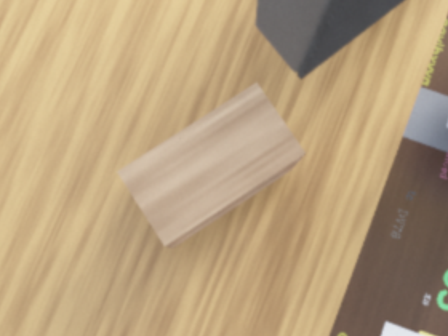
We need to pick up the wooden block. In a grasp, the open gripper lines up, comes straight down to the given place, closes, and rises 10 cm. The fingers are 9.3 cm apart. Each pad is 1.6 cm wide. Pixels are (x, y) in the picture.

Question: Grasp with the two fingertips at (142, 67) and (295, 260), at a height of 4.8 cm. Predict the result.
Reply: The fingers miss it, and close on air.
